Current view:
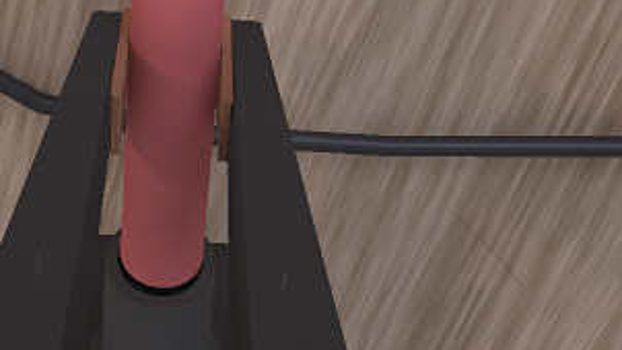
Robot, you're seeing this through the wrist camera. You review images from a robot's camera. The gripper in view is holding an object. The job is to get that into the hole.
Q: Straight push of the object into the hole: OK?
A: Yes. It's lined up and straight, so guide it straight in.
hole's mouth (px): (160, 258)
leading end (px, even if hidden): (161, 257)
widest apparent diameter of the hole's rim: 86 px
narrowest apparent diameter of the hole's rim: 72 px
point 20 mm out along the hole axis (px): (167, 149)
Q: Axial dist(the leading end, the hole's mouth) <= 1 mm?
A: yes
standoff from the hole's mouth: 0.2 mm
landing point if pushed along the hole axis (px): (161, 258)
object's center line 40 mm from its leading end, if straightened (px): (175, 27)
